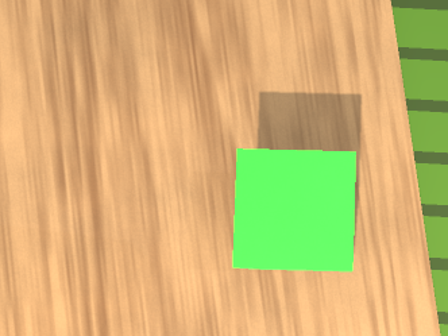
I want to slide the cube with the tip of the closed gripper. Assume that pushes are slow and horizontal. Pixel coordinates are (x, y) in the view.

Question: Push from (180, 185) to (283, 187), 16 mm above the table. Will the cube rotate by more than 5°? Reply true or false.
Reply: true
